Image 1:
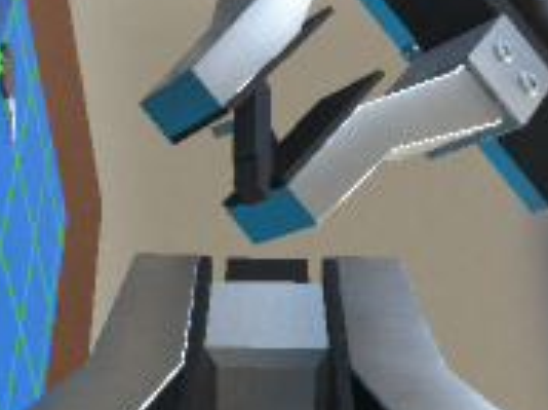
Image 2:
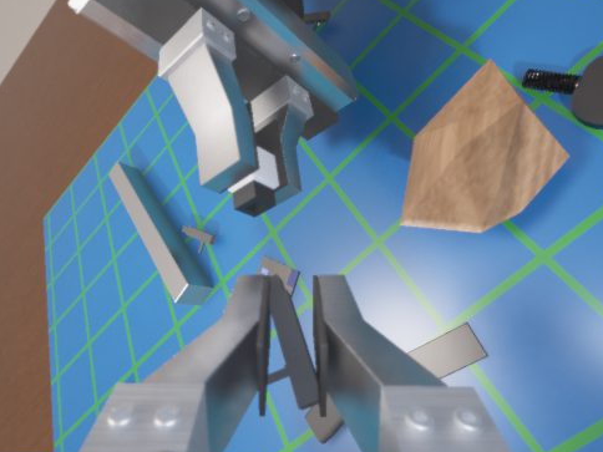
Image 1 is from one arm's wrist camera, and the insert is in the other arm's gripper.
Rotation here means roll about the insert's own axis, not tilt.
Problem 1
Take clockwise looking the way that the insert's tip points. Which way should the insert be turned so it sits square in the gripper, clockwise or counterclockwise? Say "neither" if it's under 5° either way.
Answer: clockwise
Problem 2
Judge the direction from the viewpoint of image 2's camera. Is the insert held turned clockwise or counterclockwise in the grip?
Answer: counterclockwise
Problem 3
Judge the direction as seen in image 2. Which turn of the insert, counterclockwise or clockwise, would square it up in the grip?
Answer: clockwise
